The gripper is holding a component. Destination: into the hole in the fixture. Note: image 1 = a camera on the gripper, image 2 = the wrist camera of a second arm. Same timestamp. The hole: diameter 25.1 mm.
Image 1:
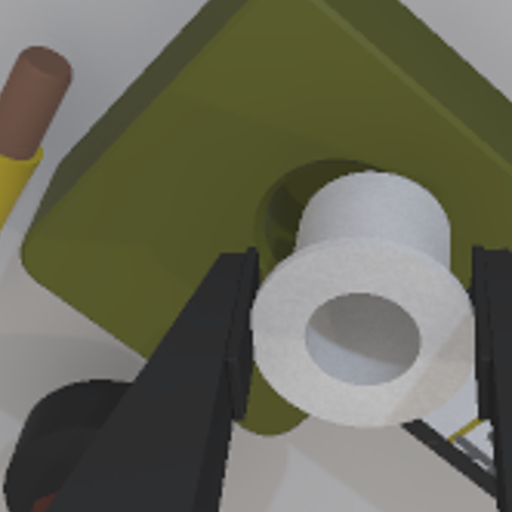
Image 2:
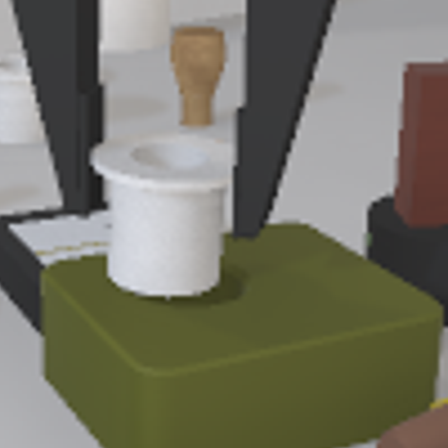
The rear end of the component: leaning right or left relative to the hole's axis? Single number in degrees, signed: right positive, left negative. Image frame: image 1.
-2

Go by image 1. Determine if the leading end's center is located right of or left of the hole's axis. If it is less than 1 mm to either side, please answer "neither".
Right

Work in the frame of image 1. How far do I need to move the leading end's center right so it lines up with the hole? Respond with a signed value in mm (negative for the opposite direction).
-5.8
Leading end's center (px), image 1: (374, 237)
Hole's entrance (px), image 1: (339, 234)
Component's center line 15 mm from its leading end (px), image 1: (368, 290)
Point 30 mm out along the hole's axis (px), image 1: (329, 346)
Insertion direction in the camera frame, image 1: [0.06, -0.56, 0.83]
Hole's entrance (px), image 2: (187, 280)
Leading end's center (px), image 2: (163, 273)
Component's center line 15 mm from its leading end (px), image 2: (166, 210)
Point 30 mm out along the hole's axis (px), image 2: (190, 150)
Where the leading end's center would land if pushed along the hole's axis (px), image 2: (163, 275)
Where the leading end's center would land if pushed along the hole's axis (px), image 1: (374, 235)
